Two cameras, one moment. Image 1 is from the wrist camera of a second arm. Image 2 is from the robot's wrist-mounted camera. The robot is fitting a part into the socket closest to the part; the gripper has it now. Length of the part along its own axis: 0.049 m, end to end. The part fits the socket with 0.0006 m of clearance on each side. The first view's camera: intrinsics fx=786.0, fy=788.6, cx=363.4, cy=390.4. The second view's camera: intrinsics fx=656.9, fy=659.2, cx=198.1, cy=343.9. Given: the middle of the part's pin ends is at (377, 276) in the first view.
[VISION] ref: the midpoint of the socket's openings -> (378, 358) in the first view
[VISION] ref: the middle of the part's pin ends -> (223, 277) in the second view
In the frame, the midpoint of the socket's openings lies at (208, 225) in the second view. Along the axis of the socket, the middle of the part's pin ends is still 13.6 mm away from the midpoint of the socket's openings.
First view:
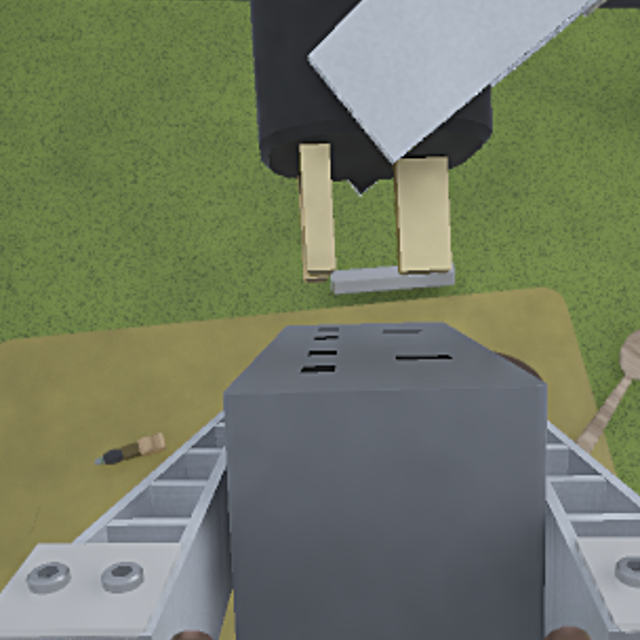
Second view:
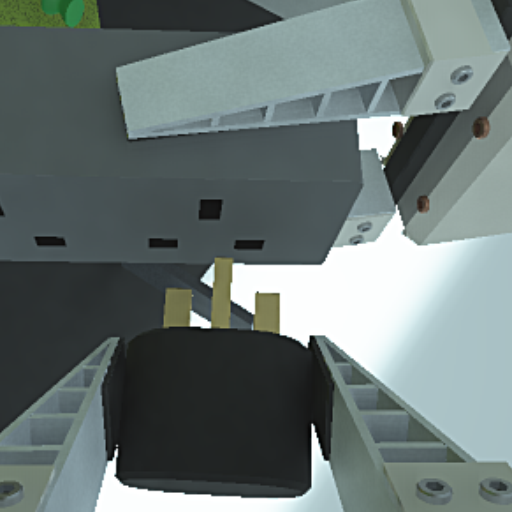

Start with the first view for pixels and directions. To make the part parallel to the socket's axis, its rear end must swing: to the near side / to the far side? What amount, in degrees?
Near side, 4 degrees
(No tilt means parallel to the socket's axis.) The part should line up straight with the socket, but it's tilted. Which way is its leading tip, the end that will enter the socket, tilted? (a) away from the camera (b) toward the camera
b
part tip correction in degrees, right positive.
-2
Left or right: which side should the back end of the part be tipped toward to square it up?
Right
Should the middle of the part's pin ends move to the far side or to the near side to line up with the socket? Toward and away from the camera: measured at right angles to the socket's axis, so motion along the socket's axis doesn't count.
Far side
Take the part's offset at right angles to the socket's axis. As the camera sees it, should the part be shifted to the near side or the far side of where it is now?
the far side
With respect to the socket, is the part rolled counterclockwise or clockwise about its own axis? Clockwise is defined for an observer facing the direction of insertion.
Counterclockwise
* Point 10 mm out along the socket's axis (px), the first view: (376, 297)
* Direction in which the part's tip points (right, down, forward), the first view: [0.05, 0.99, 0.10]
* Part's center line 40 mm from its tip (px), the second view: (214, 447)
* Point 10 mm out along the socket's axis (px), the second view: (208, 263)
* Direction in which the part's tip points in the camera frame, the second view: [0.06, -0.95, 0.30]
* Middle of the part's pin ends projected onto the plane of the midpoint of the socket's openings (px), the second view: (222, 225)
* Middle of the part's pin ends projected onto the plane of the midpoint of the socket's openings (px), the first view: (379, 361)
